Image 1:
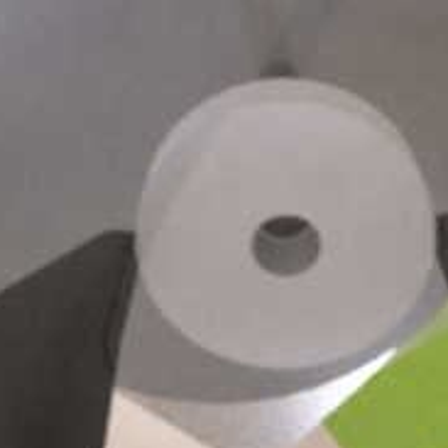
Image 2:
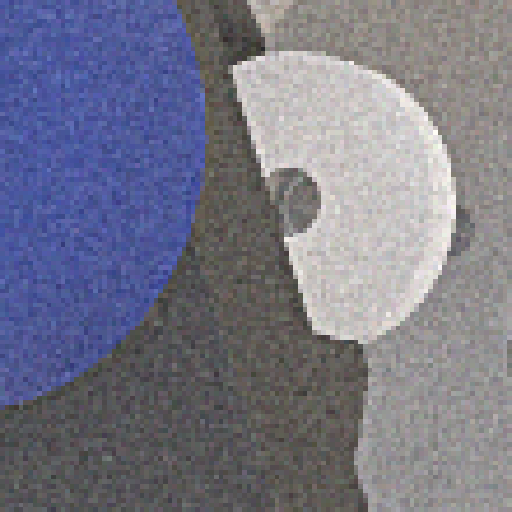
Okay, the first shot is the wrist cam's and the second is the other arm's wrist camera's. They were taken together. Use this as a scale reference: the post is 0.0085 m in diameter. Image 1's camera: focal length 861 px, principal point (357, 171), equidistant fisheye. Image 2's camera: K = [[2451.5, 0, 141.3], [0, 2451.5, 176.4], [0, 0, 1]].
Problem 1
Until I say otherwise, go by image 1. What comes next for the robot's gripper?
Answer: It's lined up and straight, so slide it straight on.
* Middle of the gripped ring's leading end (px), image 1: (284, 212)
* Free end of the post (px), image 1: (284, 213)
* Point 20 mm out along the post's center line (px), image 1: (288, 284)
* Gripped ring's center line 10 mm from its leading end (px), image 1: (286, 245)
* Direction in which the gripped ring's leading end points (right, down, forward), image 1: [-0.10, -0.40, 0.91]
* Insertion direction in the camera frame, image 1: [-0.10, -0.40, 0.91]
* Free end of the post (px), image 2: (315, 206)
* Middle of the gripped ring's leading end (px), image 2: (313, 206)
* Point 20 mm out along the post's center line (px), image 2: (262, 197)
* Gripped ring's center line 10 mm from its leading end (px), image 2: (288, 201)
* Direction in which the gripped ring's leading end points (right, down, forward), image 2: [0.41, 0.07, 0.91]
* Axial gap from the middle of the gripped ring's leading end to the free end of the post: 0.2 mm
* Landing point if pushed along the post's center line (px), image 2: (314, 206)
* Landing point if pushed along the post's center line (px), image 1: (284, 212)
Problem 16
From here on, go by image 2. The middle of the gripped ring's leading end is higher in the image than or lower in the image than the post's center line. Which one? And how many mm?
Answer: 0.0 mm
